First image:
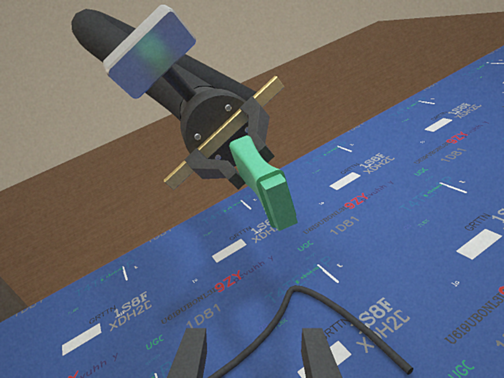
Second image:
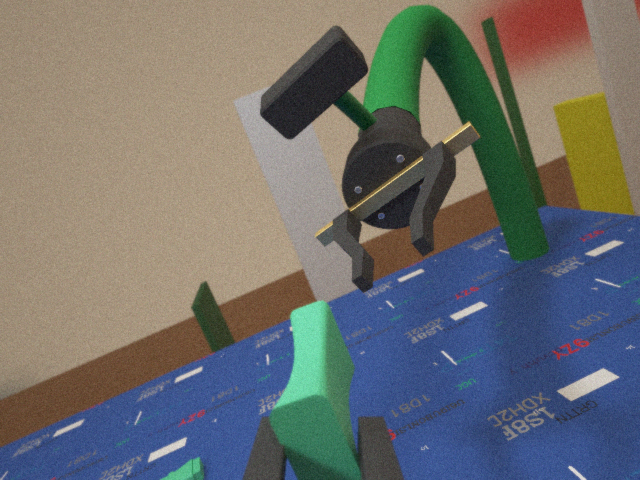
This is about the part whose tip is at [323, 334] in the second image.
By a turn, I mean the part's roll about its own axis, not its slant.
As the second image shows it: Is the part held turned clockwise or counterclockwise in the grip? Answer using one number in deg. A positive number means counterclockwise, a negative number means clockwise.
21.7

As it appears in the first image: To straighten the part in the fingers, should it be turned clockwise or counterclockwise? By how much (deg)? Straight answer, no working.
counterclockwise, 21.7 deg
